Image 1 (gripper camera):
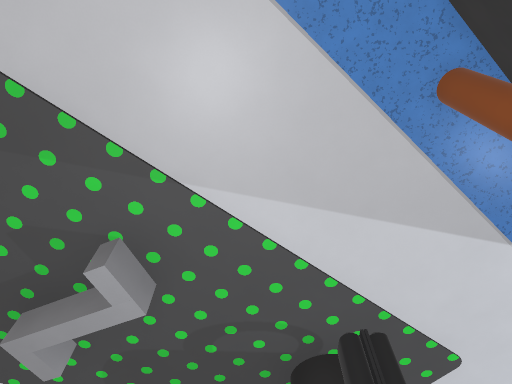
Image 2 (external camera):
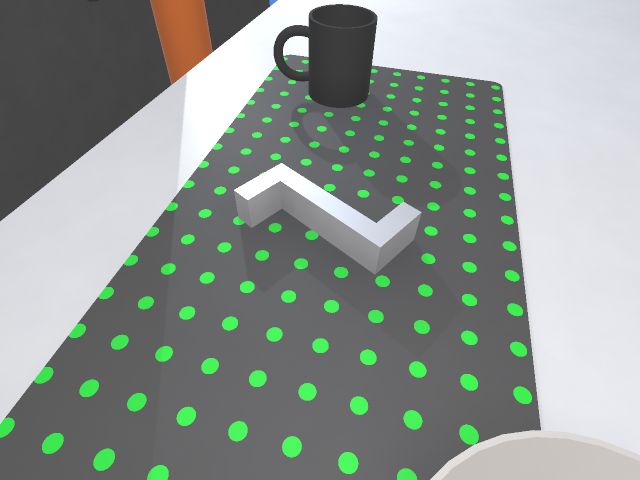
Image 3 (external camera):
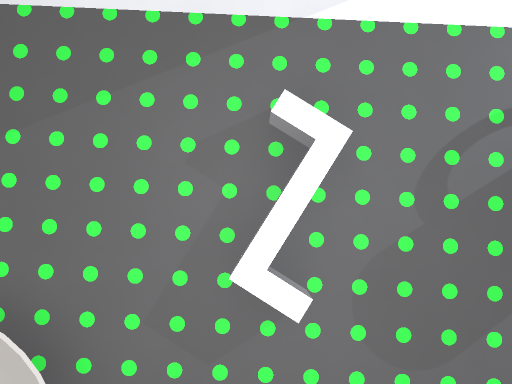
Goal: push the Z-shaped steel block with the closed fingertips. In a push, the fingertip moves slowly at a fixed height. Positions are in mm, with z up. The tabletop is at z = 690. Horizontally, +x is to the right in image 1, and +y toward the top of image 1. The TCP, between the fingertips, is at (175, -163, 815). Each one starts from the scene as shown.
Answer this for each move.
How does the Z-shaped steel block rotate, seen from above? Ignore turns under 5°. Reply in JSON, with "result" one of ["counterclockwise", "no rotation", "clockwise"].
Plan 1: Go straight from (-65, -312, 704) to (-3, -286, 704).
{"result": "no rotation"}
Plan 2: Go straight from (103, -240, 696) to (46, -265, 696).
{"result": "no rotation"}
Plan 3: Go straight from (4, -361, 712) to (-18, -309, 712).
{"result": "clockwise"}
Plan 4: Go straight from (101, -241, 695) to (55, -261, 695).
{"result": "no rotation"}
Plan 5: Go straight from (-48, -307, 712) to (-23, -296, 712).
{"result": "no rotation"}
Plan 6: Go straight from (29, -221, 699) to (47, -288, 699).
{"result": "clockwise"}
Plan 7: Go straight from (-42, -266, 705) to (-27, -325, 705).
{"result": "counterclockwise"}
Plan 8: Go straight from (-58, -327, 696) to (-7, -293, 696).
{"result": "no rotation"}
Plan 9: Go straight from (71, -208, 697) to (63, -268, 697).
{"result": "clockwise"}
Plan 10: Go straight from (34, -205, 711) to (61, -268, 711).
{"result": "clockwise"}
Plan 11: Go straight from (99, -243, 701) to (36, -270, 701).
{"result": "no rotation"}
